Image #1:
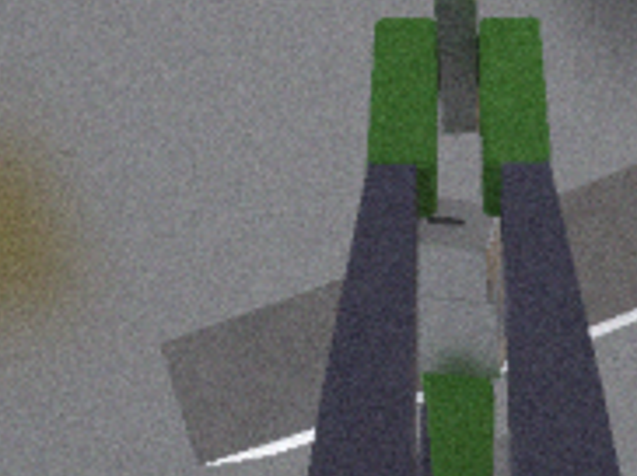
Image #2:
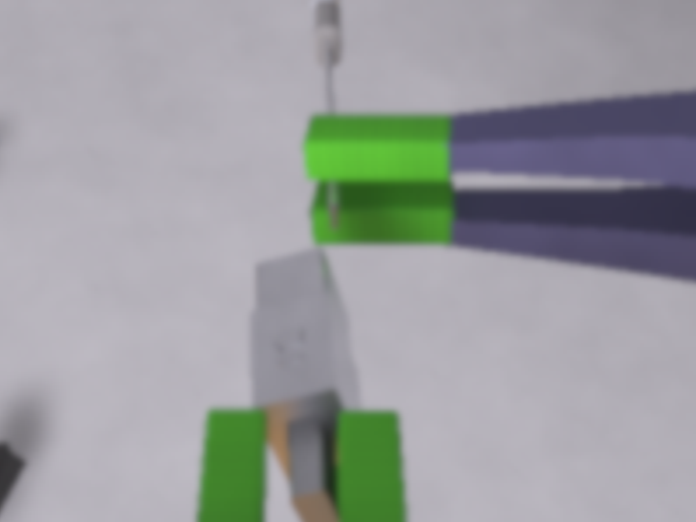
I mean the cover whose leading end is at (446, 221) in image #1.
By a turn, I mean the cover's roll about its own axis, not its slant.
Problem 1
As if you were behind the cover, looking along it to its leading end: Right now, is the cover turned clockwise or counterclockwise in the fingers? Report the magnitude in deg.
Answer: 17° counterclockwise
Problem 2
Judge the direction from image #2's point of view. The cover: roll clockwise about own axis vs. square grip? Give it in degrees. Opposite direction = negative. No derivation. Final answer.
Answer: -17
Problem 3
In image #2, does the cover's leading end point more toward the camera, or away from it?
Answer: away
